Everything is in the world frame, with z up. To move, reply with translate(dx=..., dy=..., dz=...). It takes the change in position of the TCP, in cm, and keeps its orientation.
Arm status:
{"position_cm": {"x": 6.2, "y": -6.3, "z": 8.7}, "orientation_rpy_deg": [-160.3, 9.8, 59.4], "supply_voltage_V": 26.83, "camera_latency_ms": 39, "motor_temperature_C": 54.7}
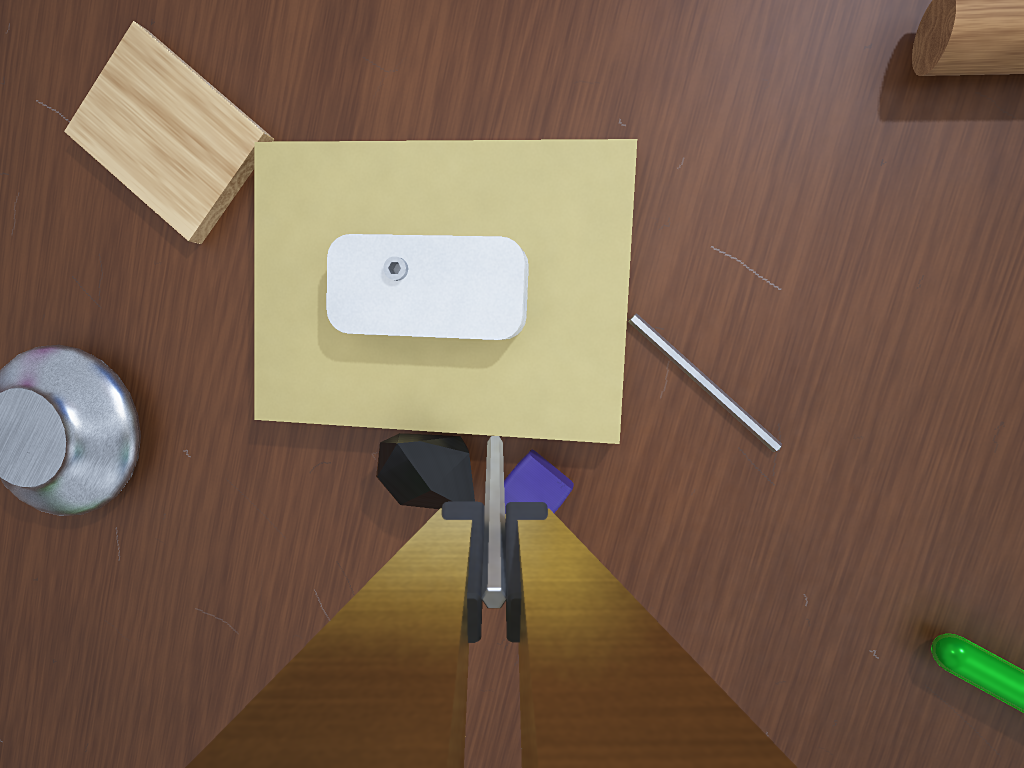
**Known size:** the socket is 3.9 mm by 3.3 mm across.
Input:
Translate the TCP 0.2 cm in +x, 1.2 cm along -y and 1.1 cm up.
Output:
translate(dx=0.2, dy=-1.2, dz=1.1)
